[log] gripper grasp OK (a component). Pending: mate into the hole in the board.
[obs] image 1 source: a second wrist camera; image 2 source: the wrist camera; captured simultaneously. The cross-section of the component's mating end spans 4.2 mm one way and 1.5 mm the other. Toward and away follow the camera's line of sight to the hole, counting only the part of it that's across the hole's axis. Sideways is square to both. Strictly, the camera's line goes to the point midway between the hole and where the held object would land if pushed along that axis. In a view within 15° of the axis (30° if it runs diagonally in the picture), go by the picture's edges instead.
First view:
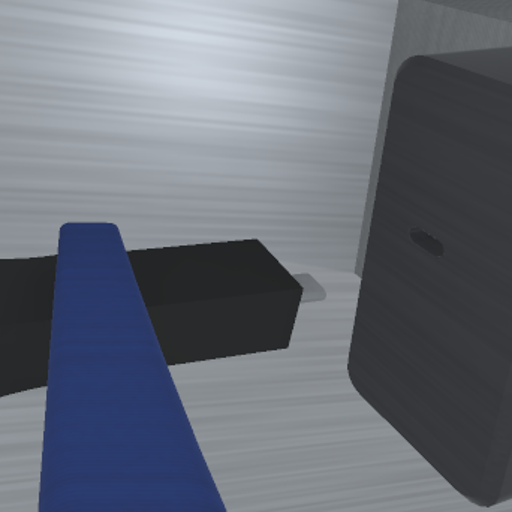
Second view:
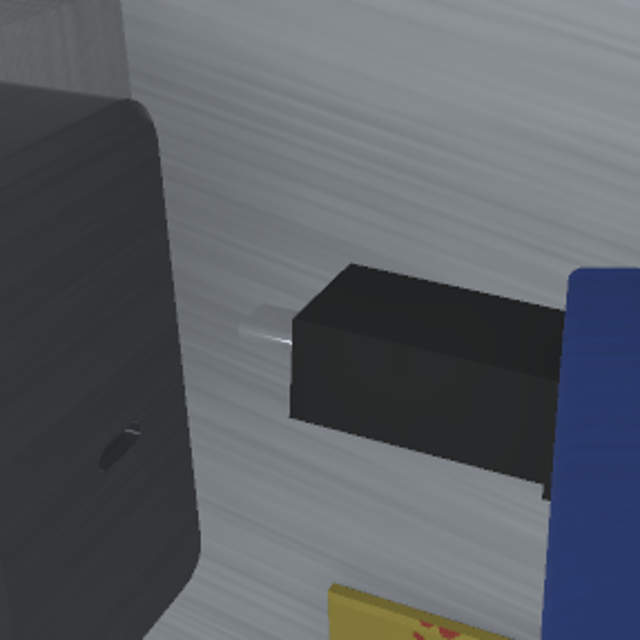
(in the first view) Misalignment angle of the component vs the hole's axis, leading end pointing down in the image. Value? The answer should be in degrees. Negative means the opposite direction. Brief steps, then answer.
Leading end at [315, 286]
30 mm back along its center line: [77, 314]
If it were straight, that would be at [79, 336]
The difference has a component of 21.8 px up in the image
At about 10.05 px/mm, that's 21.8 / 10.05 = 2.2 mm
Its back end leans asin(2.2 / 30) = 4° that way, so its leading end points down in the image
=> 4
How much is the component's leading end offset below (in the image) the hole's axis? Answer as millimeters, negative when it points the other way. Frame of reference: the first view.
2.3
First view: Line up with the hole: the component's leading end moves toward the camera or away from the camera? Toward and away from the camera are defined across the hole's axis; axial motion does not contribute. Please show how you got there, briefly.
The first view: leading end at [315, 286], hole at [425, 241]
The second view: leading end at [251, 320], hole at [121, 446]
Let g be the gap along the axis, d the offset away from the first view's camera, and s the offset downward in the first view
s ≈ 2.3 mm
In the first view it looks 13.0 mm out along the axis: 0.73 g + 0.68 d - 0.01 s = 13.0
In the second view it looks -10.8 mm across the axis (down is positive): -1.0 d - 0.09 s = -10.8
Solving: g = 8.0 mm, d = 10.6 mm
=> Toward
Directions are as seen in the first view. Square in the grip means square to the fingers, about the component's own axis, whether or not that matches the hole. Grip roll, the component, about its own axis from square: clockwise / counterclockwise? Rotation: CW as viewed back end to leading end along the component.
Clockwise
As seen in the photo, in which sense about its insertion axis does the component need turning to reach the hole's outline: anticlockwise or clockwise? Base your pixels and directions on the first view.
anticlockwise
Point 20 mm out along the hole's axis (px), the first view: [270, 272]
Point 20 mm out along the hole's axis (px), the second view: [354, 506]
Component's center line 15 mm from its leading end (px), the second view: [430, 363]
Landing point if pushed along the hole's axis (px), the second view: [166, 302]
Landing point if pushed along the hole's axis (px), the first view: [369, 274]
